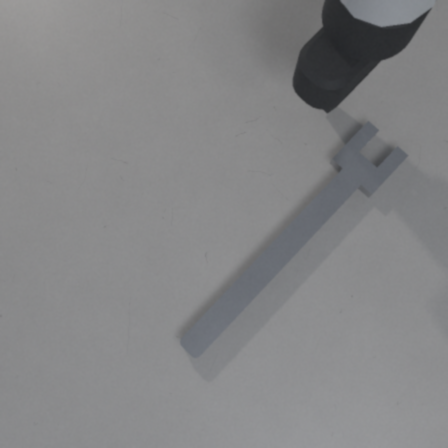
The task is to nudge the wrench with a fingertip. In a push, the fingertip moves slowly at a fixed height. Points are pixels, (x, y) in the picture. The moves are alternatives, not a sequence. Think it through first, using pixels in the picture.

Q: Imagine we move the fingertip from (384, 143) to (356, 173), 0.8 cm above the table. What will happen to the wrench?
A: Center of mass: (299, 232)
Looking along the push, its line passes 0.1 cm left of the center of mass.
That leaves almost no lever to turn it.
Answer: It slides along with almost no turn.

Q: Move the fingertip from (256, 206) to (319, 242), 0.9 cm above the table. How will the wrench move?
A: Center of mass: (299, 232)
Looking along the push, its line passes 0.1 cm left of the center of mass.
That leaves almost no lever to turn it.
Answer: It slides along with almost no turn.

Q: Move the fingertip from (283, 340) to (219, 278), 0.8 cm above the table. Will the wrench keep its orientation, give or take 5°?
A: Center of mass: (299, 232)
Looking along the push, its line passes 8.5 cm left of the center of mass.
Pushing on the left turns it clockwise.
Answer: No.

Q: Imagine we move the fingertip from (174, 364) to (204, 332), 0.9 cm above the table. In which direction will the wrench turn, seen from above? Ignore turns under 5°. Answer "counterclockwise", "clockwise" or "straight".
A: Center of mass: (299, 232)
The line of the push goes through the center of mass.
That leaves almost no lever to turn it.
Answer: straight

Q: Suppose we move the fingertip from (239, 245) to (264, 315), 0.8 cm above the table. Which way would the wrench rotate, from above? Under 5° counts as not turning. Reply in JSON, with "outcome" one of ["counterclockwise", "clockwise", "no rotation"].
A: Center of mass: (299, 232)
Looking along the push, its line passes 5.9 cm right of the center of mass.
Pushing on the right turns it counterclockwise.
Answer: {"outcome": "counterclockwise"}

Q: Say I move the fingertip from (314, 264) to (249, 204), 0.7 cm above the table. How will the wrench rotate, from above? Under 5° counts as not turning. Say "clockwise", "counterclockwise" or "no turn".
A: Center of mass: (299, 232)
Looking along the push, its line passes 1.3 cm left of the center of mass.
Pushing on the left turns it clockwise.
Answer: clockwise
